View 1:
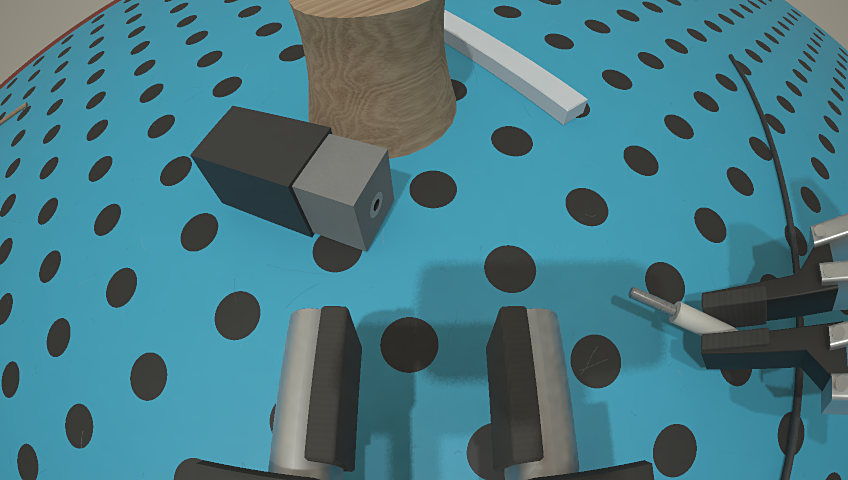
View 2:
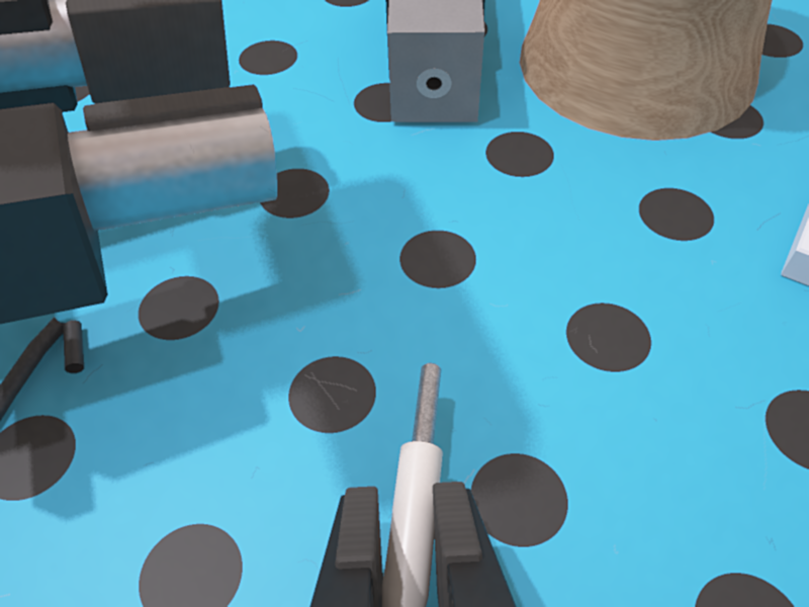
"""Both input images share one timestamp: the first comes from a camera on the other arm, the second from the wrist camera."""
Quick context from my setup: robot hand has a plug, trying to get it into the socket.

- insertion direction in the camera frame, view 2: [0.02, -0.80, 0.60]
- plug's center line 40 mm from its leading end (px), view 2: (407, 576)
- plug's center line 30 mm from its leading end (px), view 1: (702, 324)
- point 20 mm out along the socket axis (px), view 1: (431, 222)
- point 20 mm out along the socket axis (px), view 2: (434, 131)
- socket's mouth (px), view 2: (434, 83)
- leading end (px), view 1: (630, 291)
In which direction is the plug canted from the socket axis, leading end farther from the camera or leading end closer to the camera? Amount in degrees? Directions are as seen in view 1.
farther, 3 deg
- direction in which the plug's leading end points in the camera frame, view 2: [0.12, -0.79, 0.60]
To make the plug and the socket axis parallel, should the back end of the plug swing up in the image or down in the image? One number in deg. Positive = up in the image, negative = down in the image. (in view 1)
5
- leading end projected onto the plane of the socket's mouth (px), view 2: (431, 83)
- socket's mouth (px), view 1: (376, 204)
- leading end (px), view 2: (431, 366)
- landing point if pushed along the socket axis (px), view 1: (375, 206)
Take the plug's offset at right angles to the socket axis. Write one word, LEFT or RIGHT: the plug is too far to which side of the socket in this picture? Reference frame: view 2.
LEFT
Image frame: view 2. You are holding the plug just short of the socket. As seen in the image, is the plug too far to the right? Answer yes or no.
No
